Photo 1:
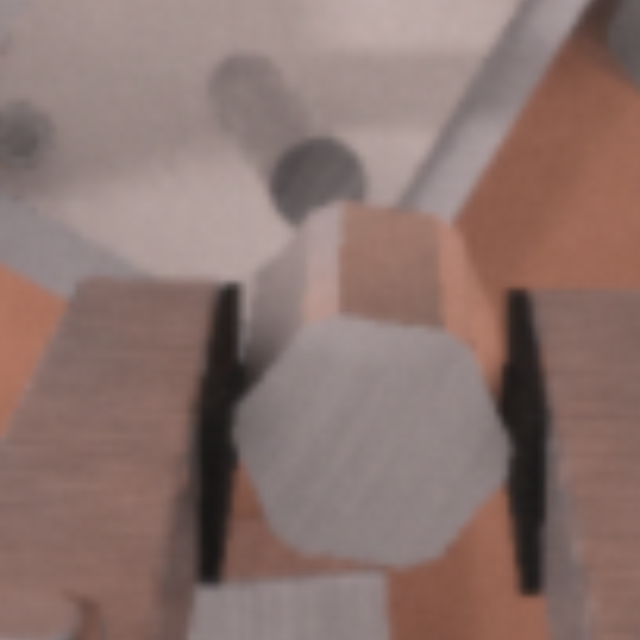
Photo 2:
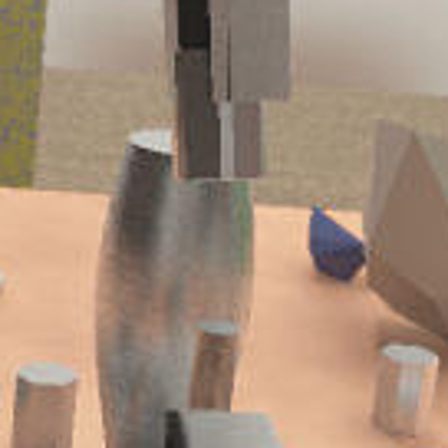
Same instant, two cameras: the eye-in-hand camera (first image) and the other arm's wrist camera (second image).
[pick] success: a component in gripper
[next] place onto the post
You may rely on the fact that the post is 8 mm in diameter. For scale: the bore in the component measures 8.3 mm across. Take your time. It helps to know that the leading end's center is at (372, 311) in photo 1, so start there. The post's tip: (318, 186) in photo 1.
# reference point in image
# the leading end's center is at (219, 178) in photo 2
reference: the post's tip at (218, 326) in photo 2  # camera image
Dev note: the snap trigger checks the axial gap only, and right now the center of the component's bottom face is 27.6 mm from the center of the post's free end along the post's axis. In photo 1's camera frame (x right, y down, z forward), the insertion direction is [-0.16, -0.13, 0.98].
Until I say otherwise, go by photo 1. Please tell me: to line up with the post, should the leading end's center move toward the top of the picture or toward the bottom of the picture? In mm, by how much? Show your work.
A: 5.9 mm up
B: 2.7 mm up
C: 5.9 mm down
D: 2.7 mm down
Leading end at (372, 311), post at (318, 186)
Gap along the axis ≈ 27.6 mm
Pushed straight on, it lands at (307, 219)
Its miss has a component of 32.9 px toward the bottom of the picture
Scale that way ≈ 12.11 px/mm
Offset = 32.9 / 12.11 = 2.7 mm
=> B
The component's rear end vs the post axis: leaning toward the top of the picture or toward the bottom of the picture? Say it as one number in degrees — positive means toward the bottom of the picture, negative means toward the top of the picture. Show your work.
Leading end at (372, 311)
20 mm back along its center line: (371, 425)
If it were straight, that would be at (433, 399)
The difference has a component of 25.6 px toward the bottom of the picture
At about 15.78 px/mm, that's 25.6 / 15.78 = 1.6 mm
Its rear end leans asin(1.6 / 20) = 5° that way, so its leading end points toward the top of the picture
=> 5
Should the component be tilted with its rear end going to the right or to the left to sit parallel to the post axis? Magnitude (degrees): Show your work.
Leading end at (372, 311)
20 mm back along its center line: (371, 425)
If it were straight, that would be at (433, 399)
The difference has a component of 60.5 px to the left
At about 16.03 px/mm, that's 60.5 / 16.03 = 3.8 mm
Its rear end leans asin(3.8 / 20) = 11° that way, so its leading end points to the right
=> right, 11°
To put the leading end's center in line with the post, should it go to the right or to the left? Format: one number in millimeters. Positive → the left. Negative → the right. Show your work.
Leading end at (372, 311), post at (318, 186)
Gap along the axis ≈ 27.6 mm
Pushed straight on, it lands at (307, 219)
Its miss has a component of 11.2 px to the left
Scale that way ≈ 12.22 px/mm
Offset = 11.2 / 12.22 = 0.9 mm
=> -0.9
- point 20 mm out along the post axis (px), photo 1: (365, 246)
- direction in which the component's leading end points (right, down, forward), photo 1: [0.03, -0.22, 0.98]
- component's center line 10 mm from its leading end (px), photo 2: (217, 121)
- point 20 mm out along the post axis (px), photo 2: (230, 220)
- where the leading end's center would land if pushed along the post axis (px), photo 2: (202, 324)
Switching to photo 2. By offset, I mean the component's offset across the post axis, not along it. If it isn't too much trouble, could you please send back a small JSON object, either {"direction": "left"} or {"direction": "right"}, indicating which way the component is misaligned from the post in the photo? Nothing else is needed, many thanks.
{"direction": "left"}
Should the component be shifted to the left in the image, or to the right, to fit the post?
It should be shifted to the right.
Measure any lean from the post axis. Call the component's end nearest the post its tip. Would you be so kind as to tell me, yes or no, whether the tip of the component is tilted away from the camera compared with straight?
No
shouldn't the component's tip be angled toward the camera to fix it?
no
